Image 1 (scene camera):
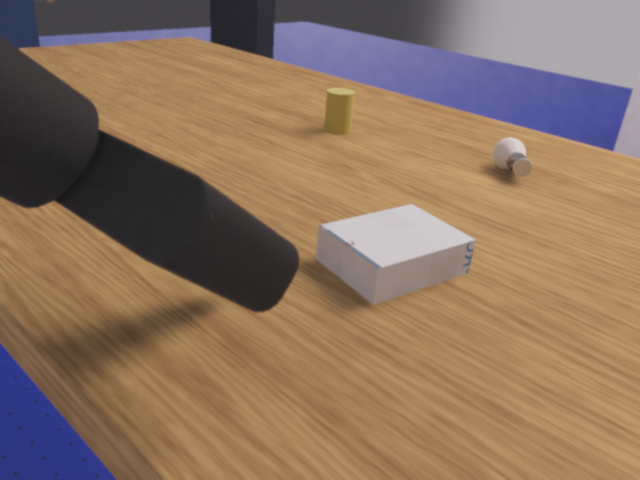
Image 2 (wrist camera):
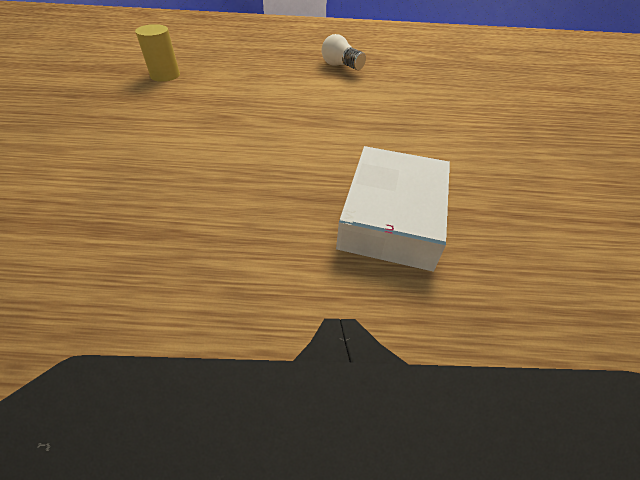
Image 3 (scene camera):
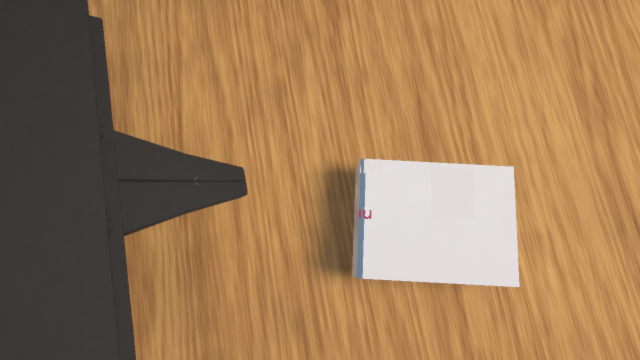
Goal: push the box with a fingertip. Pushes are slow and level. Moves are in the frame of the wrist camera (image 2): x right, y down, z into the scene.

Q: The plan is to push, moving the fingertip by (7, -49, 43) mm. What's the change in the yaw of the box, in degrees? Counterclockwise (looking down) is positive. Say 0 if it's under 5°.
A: -8

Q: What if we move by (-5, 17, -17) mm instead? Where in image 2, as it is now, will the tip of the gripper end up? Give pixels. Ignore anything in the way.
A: (330, 378)
